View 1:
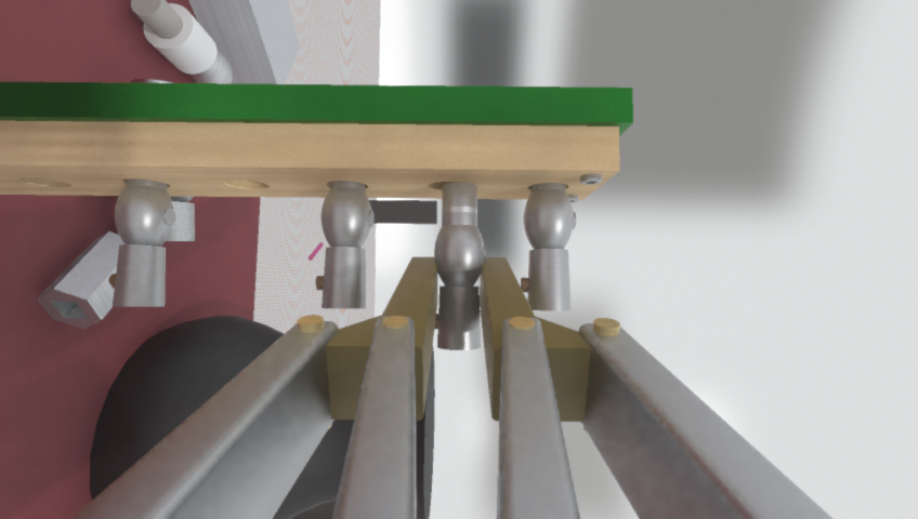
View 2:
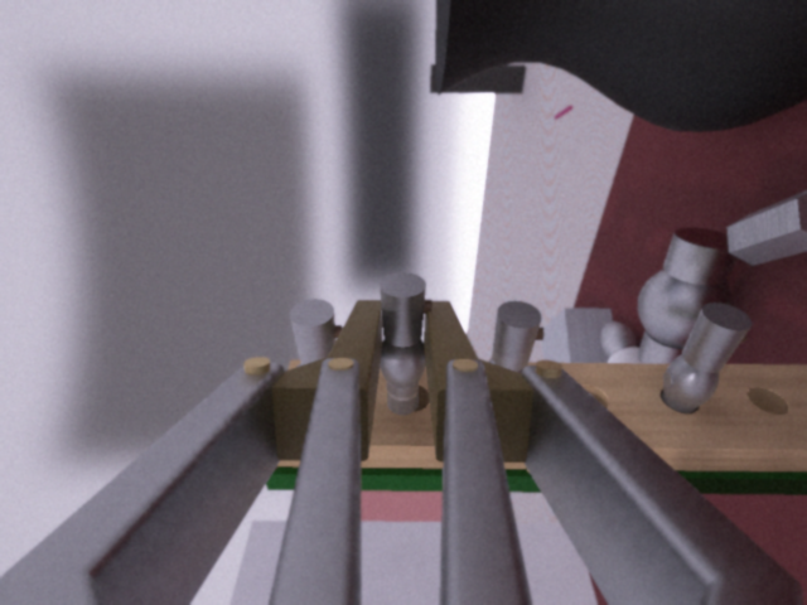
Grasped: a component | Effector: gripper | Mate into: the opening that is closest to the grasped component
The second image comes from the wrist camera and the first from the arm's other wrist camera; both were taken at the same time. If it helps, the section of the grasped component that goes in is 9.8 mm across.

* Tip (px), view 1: [459, 185]
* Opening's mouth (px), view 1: [447, 186]
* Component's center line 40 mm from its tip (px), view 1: [459, 329]
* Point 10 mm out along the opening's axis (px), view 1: [447, 221]
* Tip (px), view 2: [402, 403]
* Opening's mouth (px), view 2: [413, 396]
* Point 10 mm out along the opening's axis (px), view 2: [413, 375]
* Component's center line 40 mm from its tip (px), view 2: [402, 299]
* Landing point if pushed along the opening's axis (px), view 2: [402, 404]
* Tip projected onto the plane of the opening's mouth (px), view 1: [459, 184]
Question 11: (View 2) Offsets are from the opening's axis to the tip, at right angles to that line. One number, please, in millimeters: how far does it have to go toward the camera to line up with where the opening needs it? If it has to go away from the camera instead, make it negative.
-3.3 mm
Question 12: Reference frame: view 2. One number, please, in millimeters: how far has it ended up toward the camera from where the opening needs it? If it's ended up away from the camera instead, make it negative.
+3.3 mm
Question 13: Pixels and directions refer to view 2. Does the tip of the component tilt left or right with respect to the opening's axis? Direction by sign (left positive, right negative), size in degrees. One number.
-0.4
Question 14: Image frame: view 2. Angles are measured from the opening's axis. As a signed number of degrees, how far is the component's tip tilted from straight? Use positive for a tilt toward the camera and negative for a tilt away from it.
+3.3°
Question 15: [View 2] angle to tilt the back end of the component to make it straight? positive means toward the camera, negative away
+3.3°
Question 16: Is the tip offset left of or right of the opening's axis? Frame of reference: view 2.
Left
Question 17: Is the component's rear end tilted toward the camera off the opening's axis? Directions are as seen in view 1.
No
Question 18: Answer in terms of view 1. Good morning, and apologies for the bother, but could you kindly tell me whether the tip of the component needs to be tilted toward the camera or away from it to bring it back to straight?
Away
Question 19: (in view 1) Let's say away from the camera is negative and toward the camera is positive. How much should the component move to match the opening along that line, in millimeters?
-3.3 mm
